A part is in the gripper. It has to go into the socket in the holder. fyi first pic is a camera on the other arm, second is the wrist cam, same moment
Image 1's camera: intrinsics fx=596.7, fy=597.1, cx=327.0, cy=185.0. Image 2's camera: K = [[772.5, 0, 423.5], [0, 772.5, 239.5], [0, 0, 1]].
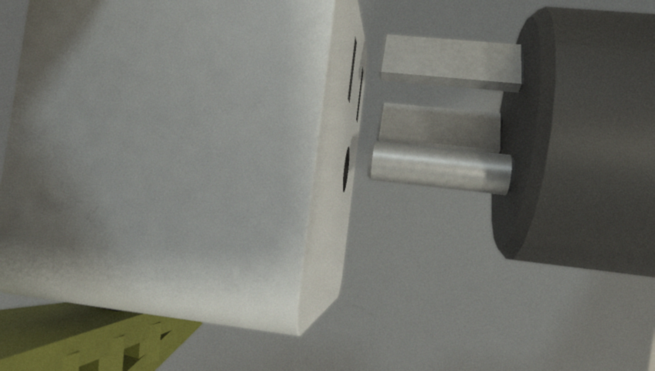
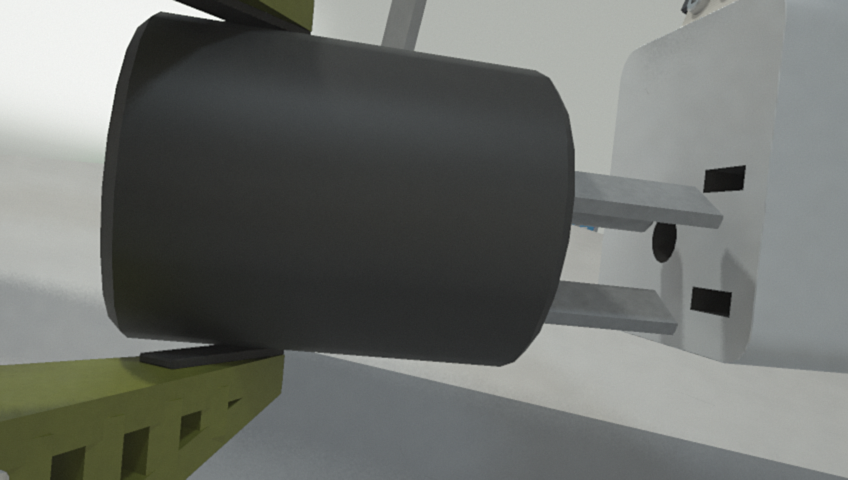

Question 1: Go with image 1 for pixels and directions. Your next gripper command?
Turn the part 28.7 degrees counterclockwise, as seen from its tail end. Then slide it straight in.
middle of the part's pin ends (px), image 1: [375, 122]
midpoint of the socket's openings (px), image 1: [351, 123]
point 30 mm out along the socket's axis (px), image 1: [600, 147]
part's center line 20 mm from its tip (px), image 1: [539, 138]
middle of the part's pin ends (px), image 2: [668, 237]
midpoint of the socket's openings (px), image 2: [690, 239]
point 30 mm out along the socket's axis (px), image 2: [425, 208]
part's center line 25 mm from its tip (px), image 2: [445, 211]
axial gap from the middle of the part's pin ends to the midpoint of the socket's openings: 2.9 mm
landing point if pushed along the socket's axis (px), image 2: [692, 240]
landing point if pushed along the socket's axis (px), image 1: [352, 120]
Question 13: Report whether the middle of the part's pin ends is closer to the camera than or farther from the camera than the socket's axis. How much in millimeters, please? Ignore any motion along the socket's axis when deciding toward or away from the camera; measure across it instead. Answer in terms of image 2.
0.4 mm closer
